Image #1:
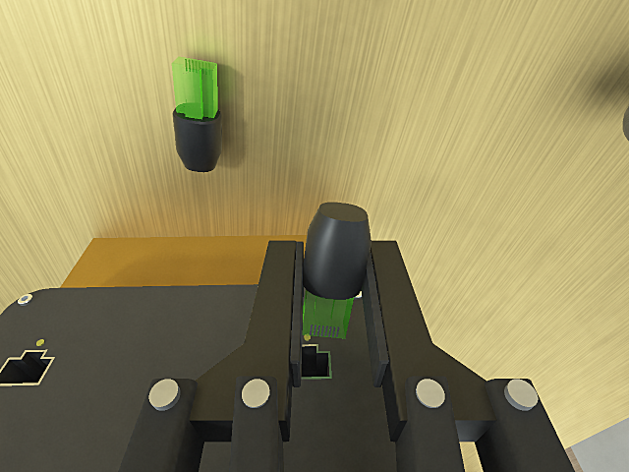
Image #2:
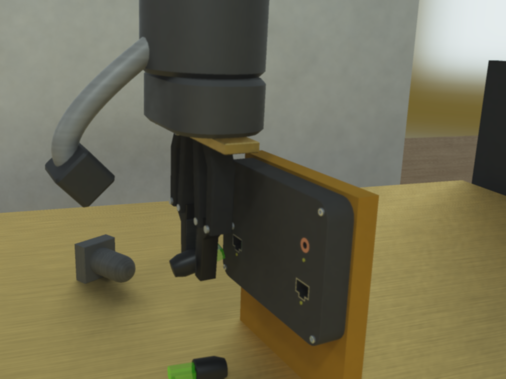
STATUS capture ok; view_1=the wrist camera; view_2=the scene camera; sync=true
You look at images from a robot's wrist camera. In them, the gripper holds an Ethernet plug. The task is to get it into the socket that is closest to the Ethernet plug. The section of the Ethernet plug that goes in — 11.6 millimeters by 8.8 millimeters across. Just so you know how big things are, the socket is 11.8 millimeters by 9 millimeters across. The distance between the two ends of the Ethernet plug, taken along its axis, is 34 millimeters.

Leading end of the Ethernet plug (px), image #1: [322, 328]
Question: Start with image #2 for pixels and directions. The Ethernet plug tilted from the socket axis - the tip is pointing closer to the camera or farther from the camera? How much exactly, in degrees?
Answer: 14° closer
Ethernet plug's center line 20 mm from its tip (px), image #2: [193, 260]
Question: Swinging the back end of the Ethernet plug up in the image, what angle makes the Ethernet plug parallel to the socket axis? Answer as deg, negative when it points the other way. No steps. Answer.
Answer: 12
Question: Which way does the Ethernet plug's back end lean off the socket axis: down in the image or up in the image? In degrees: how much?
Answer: 12° down
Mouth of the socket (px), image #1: [307, 364]
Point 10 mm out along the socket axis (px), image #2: [223, 244]
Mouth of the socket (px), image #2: [237, 242]
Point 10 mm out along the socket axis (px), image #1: [307, 346]
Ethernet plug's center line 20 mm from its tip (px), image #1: [333, 265]
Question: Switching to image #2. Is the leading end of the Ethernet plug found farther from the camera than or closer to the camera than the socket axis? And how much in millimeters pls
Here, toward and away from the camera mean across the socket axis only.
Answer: 6 mm farther
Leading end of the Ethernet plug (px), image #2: [221, 250]
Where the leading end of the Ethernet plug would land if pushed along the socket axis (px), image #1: [322, 346]
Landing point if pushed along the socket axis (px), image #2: [234, 248]
